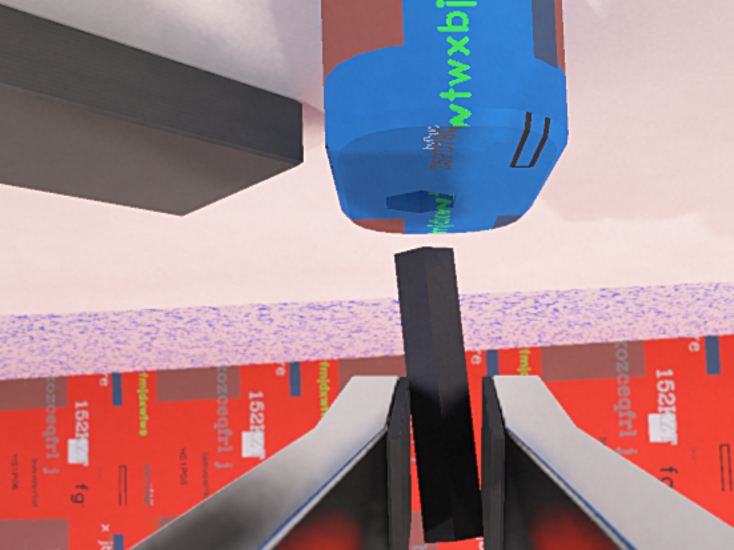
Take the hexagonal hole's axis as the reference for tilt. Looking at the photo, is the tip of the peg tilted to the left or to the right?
To the left.
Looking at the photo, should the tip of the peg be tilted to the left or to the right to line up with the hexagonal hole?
To the right.
